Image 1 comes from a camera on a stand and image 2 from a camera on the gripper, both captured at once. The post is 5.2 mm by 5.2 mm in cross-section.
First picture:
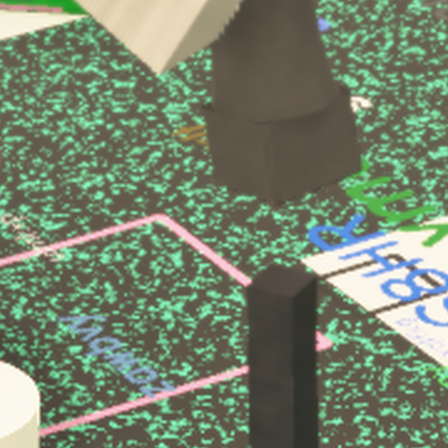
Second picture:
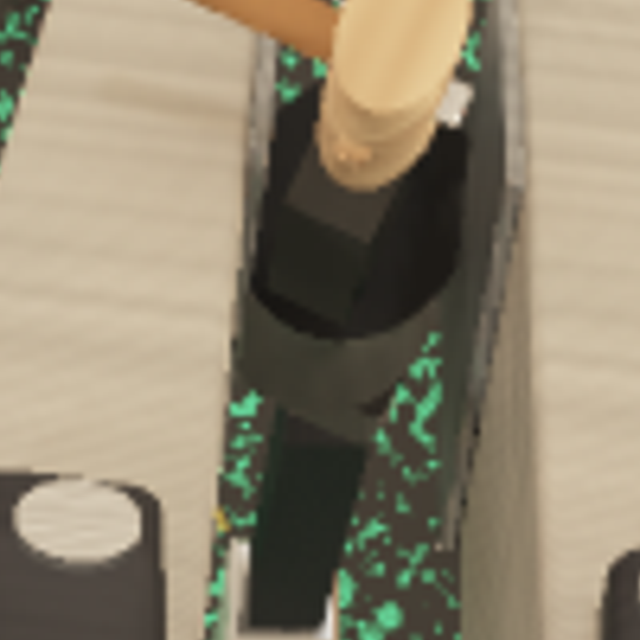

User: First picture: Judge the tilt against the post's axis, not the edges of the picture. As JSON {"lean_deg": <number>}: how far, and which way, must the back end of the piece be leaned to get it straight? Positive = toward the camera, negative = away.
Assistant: {"lean_deg": 6}
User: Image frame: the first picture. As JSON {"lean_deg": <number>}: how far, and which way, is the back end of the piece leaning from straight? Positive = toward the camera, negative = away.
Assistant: {"lean_deg": -6}
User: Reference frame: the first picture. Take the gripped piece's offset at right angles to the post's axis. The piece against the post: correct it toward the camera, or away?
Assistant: toward the camera
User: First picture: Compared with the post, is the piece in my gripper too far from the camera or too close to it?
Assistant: It's too far from the camera.
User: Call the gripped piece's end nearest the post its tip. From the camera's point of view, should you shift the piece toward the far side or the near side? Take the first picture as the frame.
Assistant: The near side
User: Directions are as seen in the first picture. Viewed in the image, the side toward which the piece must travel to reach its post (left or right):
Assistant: Left
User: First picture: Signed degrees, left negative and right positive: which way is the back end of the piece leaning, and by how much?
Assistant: -8°
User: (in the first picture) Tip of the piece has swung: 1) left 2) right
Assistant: 2
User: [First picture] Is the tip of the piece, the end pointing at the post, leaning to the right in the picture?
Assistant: Yes
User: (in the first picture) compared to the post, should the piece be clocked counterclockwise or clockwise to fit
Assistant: counterclockwise
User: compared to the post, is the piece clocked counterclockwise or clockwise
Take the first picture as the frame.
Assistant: clockwise
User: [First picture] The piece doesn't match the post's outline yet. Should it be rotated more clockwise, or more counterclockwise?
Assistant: It should be rotated more counterclockwise.
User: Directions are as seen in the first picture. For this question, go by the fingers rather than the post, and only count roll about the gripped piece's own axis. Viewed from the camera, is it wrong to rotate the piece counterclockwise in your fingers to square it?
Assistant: No
